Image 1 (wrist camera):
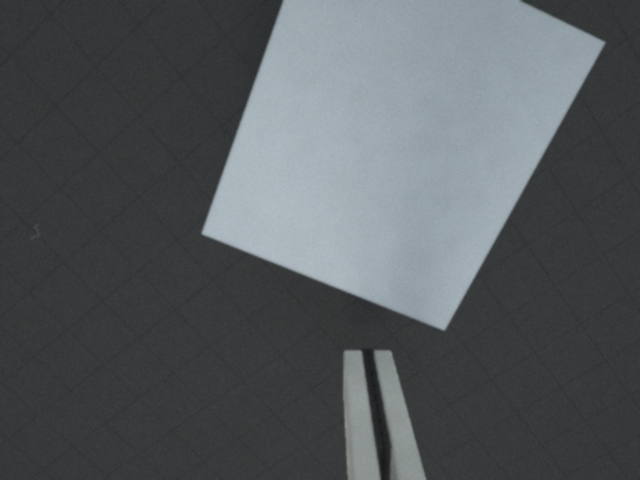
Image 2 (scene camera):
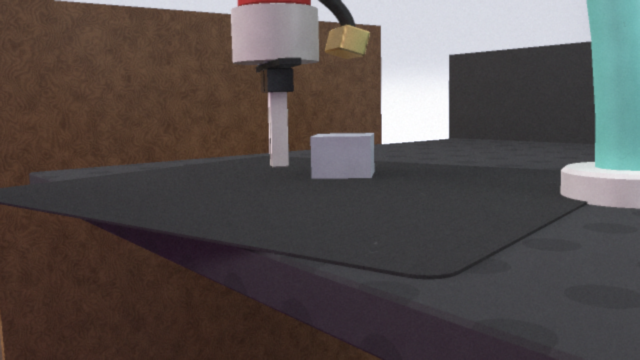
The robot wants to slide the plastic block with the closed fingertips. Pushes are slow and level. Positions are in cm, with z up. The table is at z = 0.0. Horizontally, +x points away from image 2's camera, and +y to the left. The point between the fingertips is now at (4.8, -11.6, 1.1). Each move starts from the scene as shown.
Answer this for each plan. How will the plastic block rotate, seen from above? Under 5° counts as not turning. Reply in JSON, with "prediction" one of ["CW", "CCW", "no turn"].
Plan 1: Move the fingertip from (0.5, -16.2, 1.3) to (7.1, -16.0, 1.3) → {"prediction": "CW"}
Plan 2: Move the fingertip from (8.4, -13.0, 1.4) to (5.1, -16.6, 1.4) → {"prediction": "CCW"}
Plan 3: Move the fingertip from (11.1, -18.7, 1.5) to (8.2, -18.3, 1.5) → {"prediction": "no turn"}
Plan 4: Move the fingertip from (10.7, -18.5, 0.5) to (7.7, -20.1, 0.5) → {"prediction": "CW"}
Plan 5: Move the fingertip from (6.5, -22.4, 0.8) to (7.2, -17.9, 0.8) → {"prediction": "CCW"}
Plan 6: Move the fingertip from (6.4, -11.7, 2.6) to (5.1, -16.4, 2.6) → {"prediction": "CCW"}
